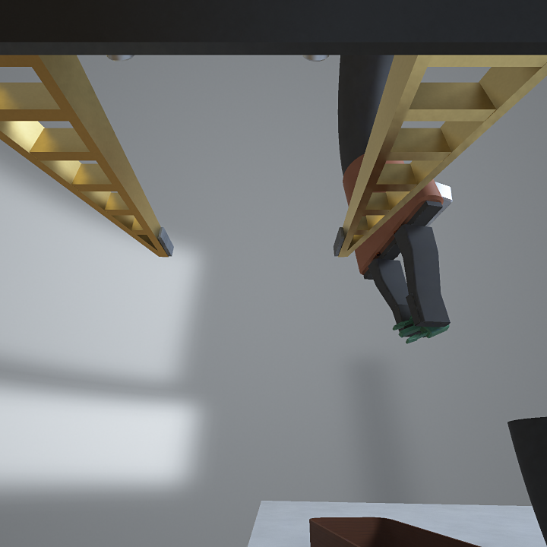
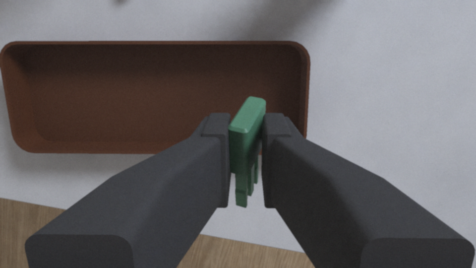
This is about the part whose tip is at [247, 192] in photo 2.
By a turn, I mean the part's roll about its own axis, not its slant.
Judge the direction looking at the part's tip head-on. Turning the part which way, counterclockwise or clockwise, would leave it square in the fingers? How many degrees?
clockwise, 20 degrees
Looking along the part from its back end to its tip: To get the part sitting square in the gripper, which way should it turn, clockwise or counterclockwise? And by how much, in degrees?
counterclockwise, 20 degrees
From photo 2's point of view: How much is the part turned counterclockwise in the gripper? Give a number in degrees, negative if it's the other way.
-20
